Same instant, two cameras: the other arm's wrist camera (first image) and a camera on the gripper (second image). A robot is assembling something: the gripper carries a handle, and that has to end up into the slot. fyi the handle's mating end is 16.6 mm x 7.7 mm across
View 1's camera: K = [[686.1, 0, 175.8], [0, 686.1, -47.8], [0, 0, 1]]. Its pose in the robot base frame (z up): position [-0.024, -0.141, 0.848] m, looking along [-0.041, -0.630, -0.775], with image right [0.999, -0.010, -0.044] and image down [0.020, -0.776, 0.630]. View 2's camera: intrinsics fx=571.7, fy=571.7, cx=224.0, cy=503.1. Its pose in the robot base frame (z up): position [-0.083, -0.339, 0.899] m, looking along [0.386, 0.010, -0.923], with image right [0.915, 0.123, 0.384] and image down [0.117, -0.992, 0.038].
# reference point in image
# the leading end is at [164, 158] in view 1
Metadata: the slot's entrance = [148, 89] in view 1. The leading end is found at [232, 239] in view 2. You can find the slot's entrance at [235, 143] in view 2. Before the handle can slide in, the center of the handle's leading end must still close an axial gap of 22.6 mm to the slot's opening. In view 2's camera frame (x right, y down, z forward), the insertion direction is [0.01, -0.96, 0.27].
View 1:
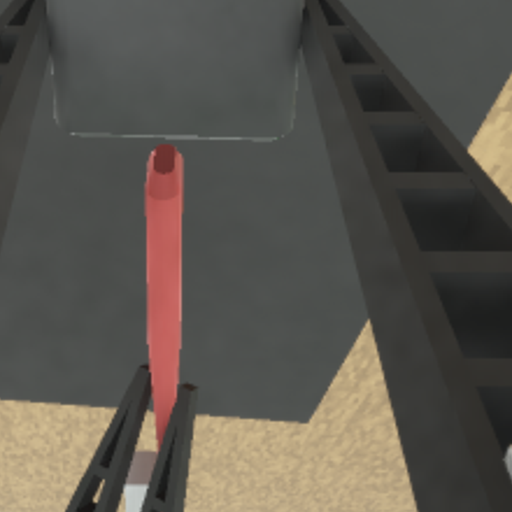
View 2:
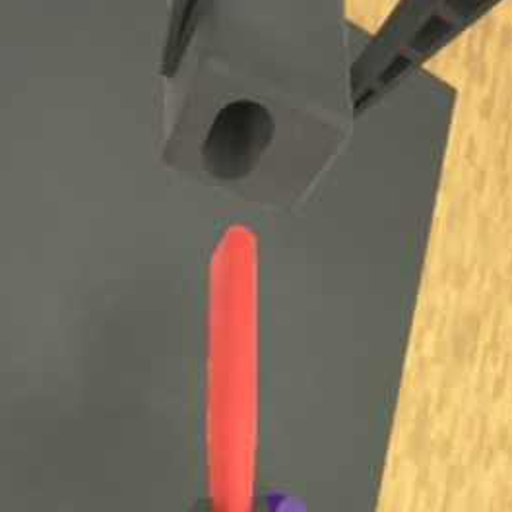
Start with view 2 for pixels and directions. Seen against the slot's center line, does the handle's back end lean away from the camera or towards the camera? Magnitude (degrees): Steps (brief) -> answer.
If it were straight, the handle would be seen about 50° from end-on
It's seen about 50° from end-on
Its back end leans 50 - 50 = 0°
Answer: 0°
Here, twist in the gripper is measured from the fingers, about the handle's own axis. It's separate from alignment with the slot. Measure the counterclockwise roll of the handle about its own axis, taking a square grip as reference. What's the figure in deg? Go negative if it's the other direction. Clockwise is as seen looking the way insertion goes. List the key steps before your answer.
Across its leading end, its midline runs from [224, 236] to [240, 241]
Square in the fingers, that would run from [223, 239] to [241, 239]
So it's rolled about 25° clockwise
Answer: -25
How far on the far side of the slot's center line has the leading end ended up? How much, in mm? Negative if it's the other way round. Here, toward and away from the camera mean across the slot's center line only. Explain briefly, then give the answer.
View 2: leading end at [232, 239], slot at [235, 143]
View 1: leading end at [164, 158], slot at [148, 89]
Let g be the gap along the axis, d the offset away from view 2's camera, and s the offset to the right in view 2
s ≈ -0.7 mm
In view 2 it looks 21.0 mm out along the axis: 0.67 g + 0.74 d = 21.0
In view 1 it looks 14.7 mm out along the axis: 0.83 g - 0.49 d + 0.28 s = 14.7
Solving: g = 22.6 mm, d = 7.9 mm
Answer: 7.9
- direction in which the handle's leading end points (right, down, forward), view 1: [0.00, -0.92, -0.39]
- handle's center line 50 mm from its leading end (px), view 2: [231, 417]
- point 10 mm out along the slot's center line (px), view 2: [235, 174]
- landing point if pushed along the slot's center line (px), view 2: [233, 168]
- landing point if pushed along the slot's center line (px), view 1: [164, 69]
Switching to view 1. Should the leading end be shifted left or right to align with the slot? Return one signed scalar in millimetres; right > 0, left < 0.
-3.2
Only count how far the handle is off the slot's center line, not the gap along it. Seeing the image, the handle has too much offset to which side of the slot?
The right
